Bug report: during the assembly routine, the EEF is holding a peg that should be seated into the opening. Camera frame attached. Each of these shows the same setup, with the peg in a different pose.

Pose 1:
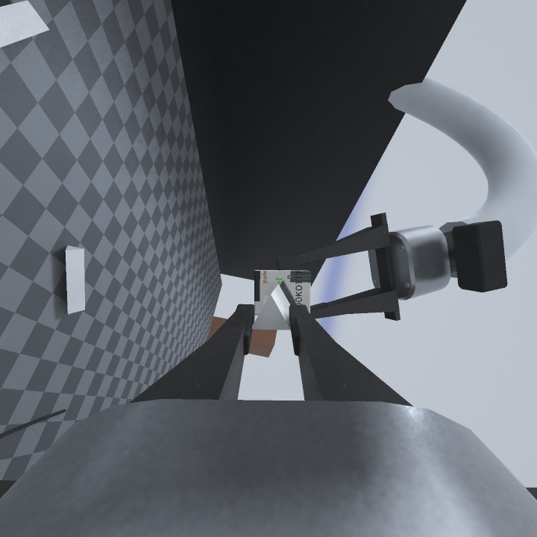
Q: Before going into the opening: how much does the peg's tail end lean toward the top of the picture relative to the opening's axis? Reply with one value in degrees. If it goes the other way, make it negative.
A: 0

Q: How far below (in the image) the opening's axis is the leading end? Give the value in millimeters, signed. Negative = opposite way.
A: 0.2

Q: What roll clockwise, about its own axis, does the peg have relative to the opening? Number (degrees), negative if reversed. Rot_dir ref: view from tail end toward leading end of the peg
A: 0

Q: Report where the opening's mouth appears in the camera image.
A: (282, 297)

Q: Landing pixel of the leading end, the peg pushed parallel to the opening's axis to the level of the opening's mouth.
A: (278, 297)

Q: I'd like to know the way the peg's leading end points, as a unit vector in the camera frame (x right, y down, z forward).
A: [0.07, -0.03, 1.00]

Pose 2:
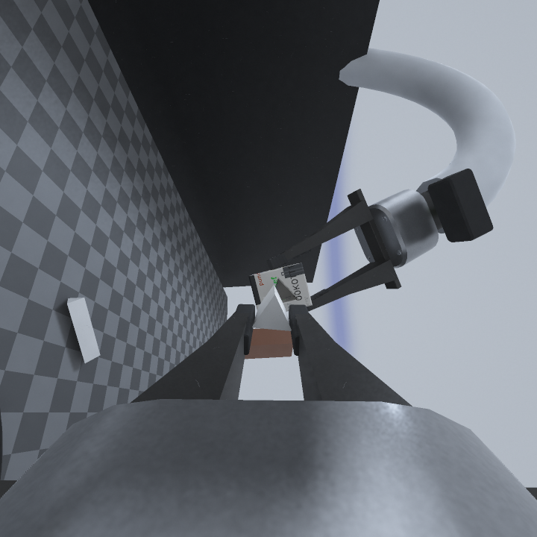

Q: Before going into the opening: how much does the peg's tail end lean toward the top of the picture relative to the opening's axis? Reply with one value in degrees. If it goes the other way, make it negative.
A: 0

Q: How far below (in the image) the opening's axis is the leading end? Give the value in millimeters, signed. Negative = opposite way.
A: 2.2

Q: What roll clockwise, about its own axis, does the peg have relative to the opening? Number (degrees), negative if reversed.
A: 19

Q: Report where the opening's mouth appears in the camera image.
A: (281, 294)

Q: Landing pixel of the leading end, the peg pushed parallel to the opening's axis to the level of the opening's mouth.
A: (272, 297)

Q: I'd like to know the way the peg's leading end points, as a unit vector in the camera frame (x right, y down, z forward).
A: [0.01, -0.02, 1.00]

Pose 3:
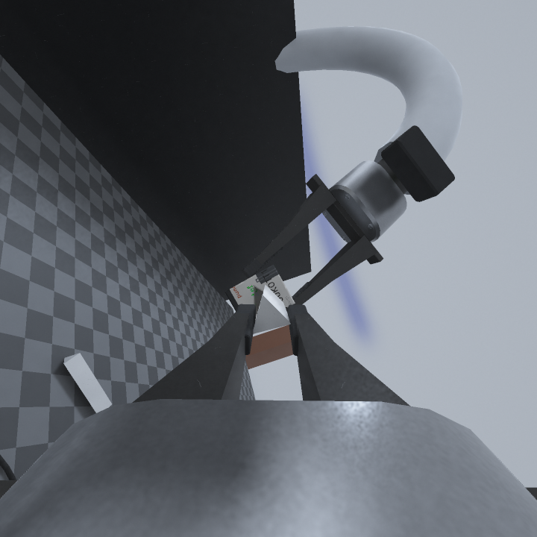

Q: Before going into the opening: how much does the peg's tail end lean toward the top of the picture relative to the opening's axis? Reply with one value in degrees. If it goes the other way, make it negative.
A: 0

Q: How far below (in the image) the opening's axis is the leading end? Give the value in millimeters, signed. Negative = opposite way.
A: -2.5

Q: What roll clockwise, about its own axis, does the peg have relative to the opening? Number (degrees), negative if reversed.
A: 15

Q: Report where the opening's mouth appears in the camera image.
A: (262, 301)

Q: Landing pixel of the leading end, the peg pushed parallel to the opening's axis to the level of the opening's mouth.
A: (269, 297)

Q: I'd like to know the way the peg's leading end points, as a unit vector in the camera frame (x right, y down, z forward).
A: [0.00, -0.03, 1.00]

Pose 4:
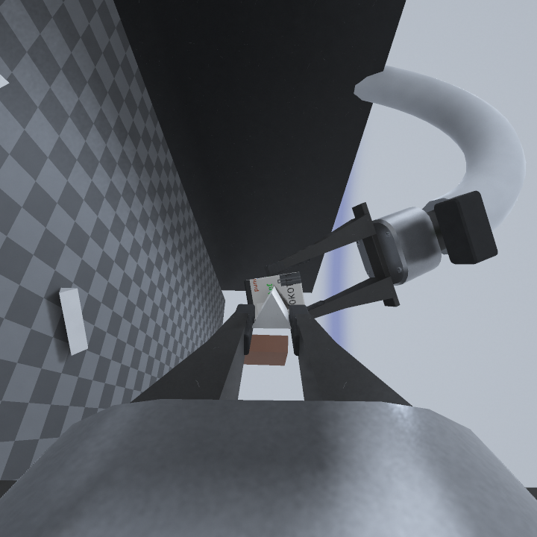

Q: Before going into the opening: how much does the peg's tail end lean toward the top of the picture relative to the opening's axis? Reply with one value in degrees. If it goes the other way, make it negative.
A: 0

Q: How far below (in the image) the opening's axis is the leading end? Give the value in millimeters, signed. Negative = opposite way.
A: -1.8

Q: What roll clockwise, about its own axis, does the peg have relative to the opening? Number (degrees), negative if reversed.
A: 10

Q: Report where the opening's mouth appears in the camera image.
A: (276, 302)

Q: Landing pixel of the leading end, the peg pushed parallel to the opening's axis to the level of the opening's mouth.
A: (273, 300)

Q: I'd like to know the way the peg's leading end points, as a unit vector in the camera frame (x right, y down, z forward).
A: [0.02, 0.00, 1.00]

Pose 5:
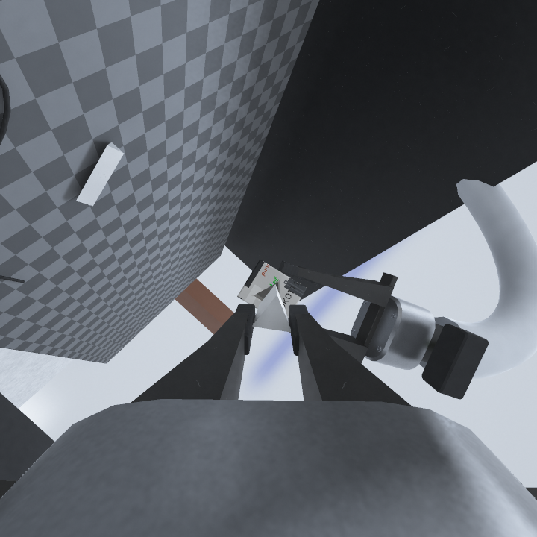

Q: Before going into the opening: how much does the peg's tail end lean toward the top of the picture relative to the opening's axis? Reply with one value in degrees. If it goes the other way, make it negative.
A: 0

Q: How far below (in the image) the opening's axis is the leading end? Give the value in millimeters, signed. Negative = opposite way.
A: 0.9

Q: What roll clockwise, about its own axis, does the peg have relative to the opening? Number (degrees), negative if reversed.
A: -23

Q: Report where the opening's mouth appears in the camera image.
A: (270, 296)

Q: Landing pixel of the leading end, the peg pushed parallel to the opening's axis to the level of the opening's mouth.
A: (273, 297)

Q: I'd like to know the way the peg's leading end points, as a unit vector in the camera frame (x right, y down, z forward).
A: [0.01, -0.03, 1.00]

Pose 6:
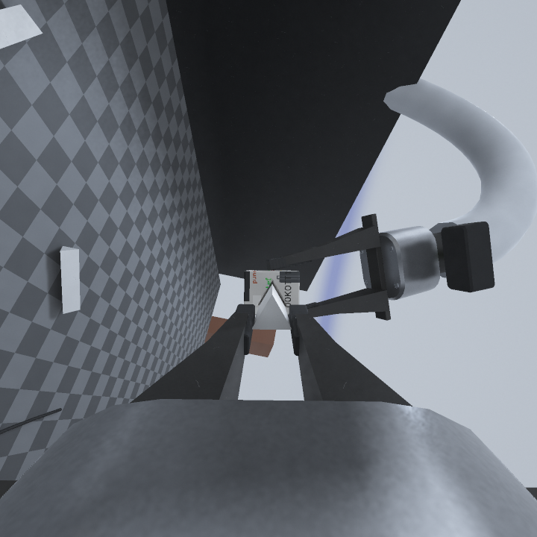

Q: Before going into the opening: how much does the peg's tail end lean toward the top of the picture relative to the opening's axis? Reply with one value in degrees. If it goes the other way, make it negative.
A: 0

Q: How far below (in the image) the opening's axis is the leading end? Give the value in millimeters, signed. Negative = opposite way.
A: 0.0

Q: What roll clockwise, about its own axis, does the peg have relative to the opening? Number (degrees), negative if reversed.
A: 0

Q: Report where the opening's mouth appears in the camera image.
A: (272, 297)

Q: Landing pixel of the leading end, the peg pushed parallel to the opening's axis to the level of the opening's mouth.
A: (272, 297)

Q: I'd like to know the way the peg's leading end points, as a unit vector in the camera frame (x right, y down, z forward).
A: [0.01, -0.03, 1.00]

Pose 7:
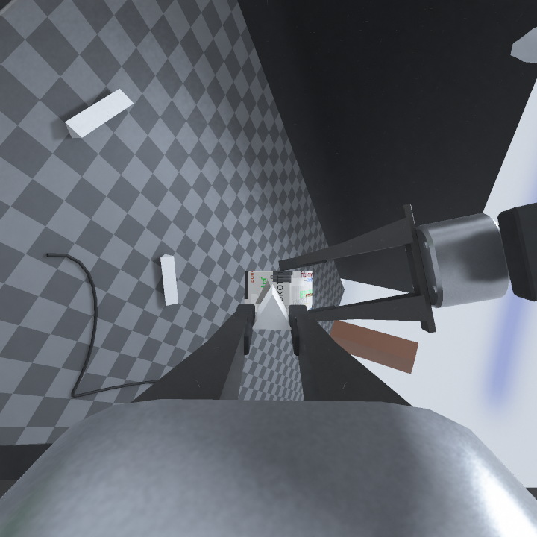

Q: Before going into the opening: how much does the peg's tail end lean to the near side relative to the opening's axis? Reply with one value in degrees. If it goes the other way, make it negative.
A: 28

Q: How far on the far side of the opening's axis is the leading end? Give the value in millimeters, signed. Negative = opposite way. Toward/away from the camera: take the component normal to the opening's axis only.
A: -12.2

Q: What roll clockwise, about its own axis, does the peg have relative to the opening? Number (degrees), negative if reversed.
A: 1

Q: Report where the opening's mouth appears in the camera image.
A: (266, 296)

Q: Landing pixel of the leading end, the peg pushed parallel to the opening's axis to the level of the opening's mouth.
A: (280, 297)

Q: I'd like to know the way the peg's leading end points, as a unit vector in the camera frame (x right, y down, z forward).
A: [0.01, -0.03, 1.00]

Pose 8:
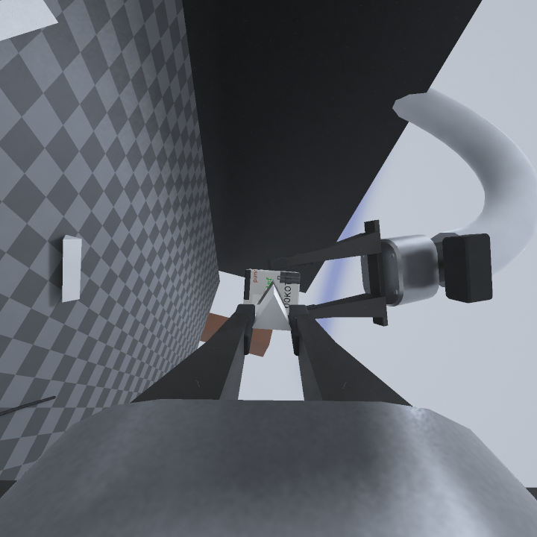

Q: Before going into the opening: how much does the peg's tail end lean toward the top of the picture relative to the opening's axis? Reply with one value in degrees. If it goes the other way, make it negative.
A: 0

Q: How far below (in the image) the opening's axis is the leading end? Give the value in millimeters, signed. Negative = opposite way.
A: -0.1

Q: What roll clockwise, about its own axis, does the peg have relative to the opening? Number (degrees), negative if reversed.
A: 0

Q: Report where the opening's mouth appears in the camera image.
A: (271, 297)

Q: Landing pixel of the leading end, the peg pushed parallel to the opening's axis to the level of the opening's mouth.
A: (272, 297)

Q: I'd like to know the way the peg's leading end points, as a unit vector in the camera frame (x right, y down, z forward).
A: [0.00, -0.03, 1.00]
